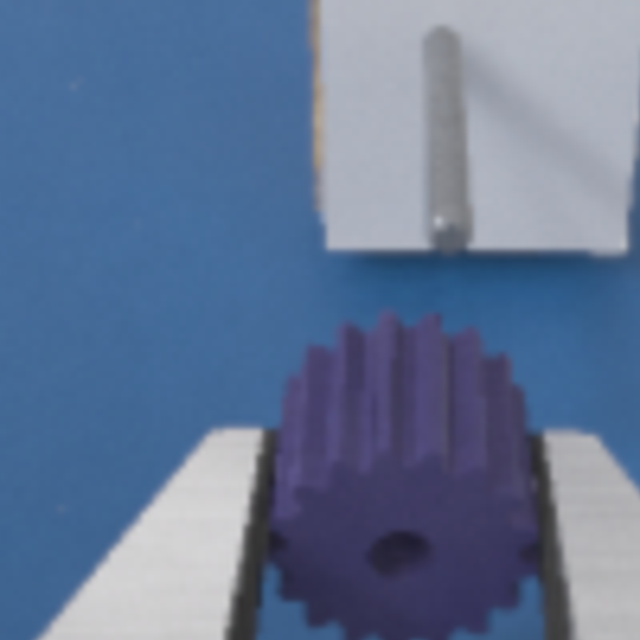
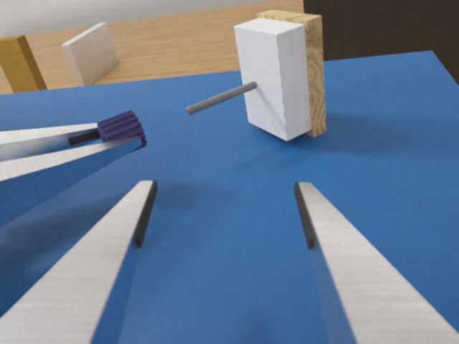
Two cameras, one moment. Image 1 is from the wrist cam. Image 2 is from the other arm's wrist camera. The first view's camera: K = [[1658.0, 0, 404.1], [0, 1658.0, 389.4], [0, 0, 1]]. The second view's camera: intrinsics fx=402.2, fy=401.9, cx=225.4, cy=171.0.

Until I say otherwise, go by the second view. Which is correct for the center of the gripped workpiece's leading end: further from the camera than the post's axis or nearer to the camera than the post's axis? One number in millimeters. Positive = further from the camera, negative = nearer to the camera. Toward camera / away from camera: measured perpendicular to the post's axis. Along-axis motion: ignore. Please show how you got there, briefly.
The second view: leading end at [138, 128], post at [187, 111]
The first view: leading end at [403, 412], post at [450, 239]
Let g be the gap along the axis, d the offset away from the second view's camera, and s the offset downward in the second view
s ≈ -1.7 mm
In the second view it looks 32.6 mm out along the axis: 0.94 g + 0.35 d = 32.6
In the first view it looks -5.4 mm across the axis (right is positive): -0.94 d + 0.35 s = -5.4
Solving: g = 32.8 mm, d = 5.1 mm
So: +5.1
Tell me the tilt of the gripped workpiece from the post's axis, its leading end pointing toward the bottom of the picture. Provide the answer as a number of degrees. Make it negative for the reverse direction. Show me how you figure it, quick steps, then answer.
Leading end at [138, 128]
20 mm back along its center line: [107, 140]
If it were straight, that would be at [107, 140]
The difference has a component of 0.1 px toward the top of the picture
At about 1.67 px/mm, that's 0.1 / 1.67 = 0.1 mm
Its back end leans asin(0.1 / 20) = 0° that way
So: 0
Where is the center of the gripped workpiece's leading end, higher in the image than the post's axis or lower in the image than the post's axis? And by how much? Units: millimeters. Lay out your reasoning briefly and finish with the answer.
Leading end at [138, 128], post at [187, 111]
Gap along the axis ≈ 32.9 mm
Pushed straight on, it lands at [183, 110]
Its miss has a component of 2.7 px toward the top of the picture
Scale that way ≈ 1.56 px/mm
Offset = 2.7 / 1.56 = 1.7 mm
So: 1.7 mm higher
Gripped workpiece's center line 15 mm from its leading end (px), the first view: [402, 509]
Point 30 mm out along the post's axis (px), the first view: [456, 391]
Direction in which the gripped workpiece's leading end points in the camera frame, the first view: [0.01, -0.59, 0.81]
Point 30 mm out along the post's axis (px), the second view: [145, 128]
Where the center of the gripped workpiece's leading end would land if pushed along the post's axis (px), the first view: [404, 242]
